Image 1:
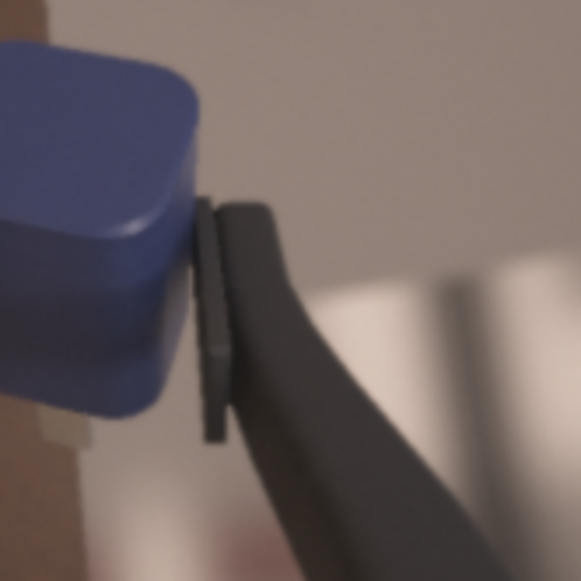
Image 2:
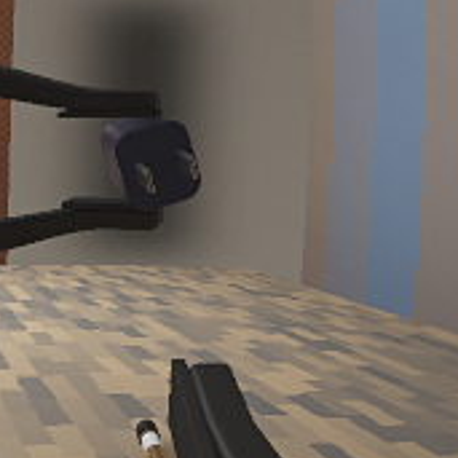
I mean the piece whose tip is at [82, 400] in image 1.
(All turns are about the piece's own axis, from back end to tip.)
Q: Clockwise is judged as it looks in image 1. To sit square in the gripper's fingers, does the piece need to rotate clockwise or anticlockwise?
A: anticlockwise
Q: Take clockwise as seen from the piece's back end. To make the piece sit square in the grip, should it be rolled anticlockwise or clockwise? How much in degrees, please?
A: anticlockwise, 15°
